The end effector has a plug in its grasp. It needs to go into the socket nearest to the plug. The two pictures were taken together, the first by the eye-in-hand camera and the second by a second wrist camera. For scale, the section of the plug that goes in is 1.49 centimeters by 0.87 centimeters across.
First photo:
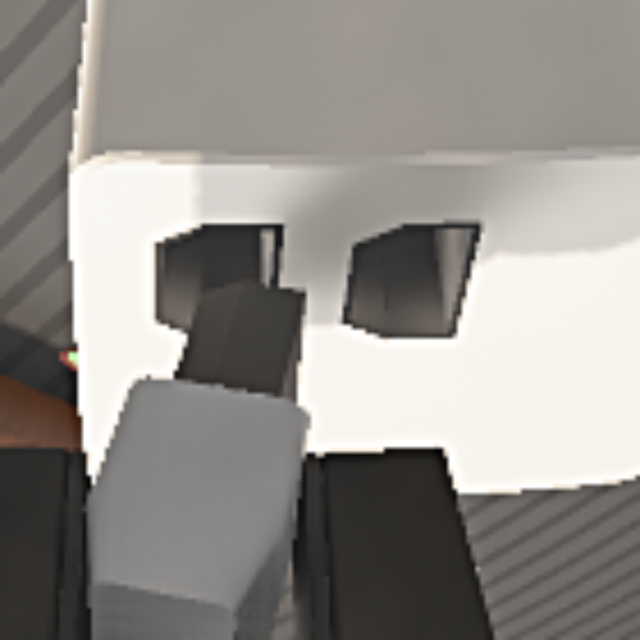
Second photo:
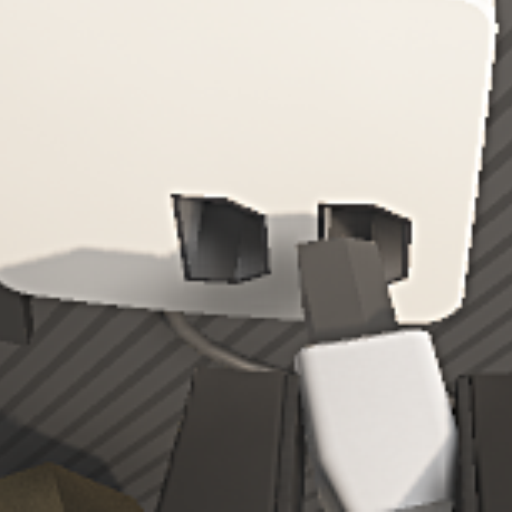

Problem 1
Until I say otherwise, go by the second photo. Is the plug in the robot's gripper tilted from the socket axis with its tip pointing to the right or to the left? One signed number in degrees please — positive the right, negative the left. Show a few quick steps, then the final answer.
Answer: Tip at (337, 269)
20 mm back along its center line: (374, 426)
If it were straight, that would be at (330, 419)
The difference has a component of 44.2 px to the right
At about 9.95 px/mm, that's 44.2 / 9.95 = 4.4 mm
Its tail end leans asin(4.4 / 20) = 13° that way, so its tip points to the left
Answer: -13
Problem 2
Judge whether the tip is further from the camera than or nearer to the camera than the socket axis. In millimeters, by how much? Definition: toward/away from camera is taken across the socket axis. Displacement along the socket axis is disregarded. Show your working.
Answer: The second photo: tip at (337, 269), socket at (364, 249)
The first photo: tip at (251, 340), socket at (216, 284)
Let g be the gap along the axis, d the offset away from the second photo's camera, and s the offset to the right in the second photo
s ≈ -3.0 mm
In the second photo it looks 2.4 mm out along the axis: 0.79 g + 0.61 d + 0.01 s = 2.4
In the first photo it looks 5.0 mm out along the axis: 0.79 g - 0.61 d - 0.03 s = 5.0
Solving: g = 4.6 mm, d = -2.0 mm
Answer: nearer, 2.0 mm
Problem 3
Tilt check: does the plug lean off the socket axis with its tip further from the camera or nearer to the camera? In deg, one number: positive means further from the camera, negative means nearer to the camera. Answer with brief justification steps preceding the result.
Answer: If it were straight, the plug would be seen about 53° from end-on
It's seen about 61° from end-on
Its tail end leans 61 - 53 = 8° further from the camera, so its tip points nearer to the camera
Answer: -8
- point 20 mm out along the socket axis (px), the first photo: (217, 479)
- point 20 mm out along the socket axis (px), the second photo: (361, 392)
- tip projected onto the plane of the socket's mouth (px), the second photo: (338, 238)
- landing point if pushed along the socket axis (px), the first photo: (250, 298)
